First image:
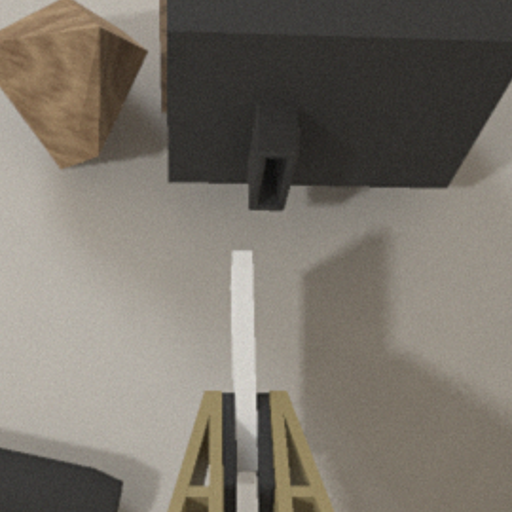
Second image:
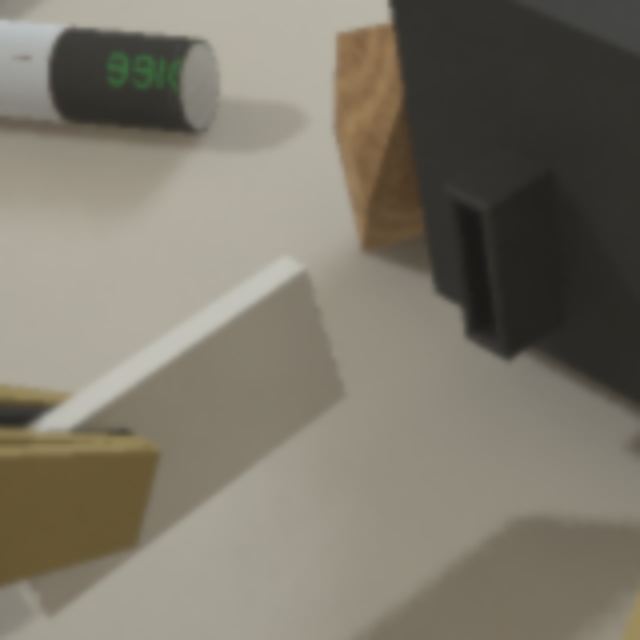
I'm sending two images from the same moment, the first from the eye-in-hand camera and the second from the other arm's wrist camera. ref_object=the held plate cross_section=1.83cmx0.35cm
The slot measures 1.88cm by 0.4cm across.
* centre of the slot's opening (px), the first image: (272, 184)
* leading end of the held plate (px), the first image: (240, 268)
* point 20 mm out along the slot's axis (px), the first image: (273, 282)
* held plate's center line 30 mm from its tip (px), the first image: (244, 426)
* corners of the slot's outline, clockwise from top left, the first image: (266, 159), (288, 159), (276, 208), (257, 207)
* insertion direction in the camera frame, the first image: [0.00, -0.97, 0.23]
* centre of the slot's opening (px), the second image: (475, 277)
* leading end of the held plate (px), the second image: (316, 327)
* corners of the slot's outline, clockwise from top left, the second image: (453, 202), (479, 215), (496, 347), (472, 334)
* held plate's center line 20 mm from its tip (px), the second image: (169, 432)
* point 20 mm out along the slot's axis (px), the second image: (340, 366)
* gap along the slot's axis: 17.7 mm
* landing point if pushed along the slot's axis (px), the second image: (436, 251)
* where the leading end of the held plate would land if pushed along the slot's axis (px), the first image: (240, 182)
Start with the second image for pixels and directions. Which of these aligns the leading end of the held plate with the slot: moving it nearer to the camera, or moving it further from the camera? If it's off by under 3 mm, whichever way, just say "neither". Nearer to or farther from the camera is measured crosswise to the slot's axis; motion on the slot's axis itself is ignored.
nearer
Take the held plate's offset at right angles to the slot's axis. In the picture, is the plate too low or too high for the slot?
It's too high in the picture.
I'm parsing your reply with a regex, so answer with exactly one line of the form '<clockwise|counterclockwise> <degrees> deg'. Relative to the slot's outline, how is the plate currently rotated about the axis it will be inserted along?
counterclockwise 2.7 deg
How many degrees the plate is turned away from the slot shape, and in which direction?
2.7° counterclockwise
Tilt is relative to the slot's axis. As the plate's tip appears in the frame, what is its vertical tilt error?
Tip tilted up
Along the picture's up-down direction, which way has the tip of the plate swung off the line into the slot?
Upward
